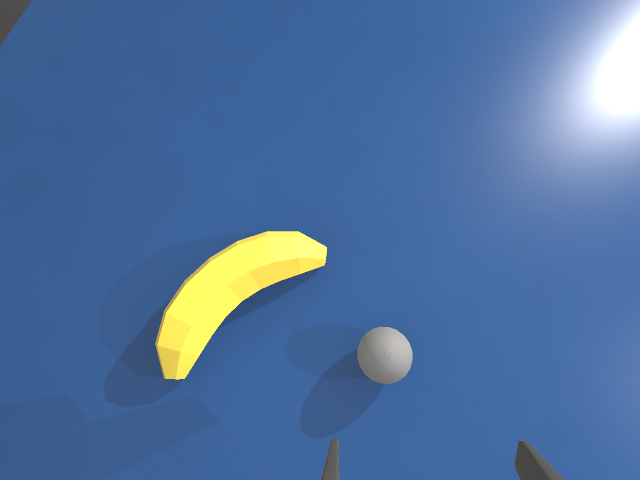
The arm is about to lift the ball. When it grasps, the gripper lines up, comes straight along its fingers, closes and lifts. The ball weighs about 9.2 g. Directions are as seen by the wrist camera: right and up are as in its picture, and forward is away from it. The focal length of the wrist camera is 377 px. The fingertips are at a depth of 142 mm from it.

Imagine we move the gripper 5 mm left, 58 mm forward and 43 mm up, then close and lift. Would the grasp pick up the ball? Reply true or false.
false

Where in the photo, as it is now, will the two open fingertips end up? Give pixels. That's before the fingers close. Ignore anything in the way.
[324, 310] and [450, 310]

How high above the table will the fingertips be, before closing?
36 mm
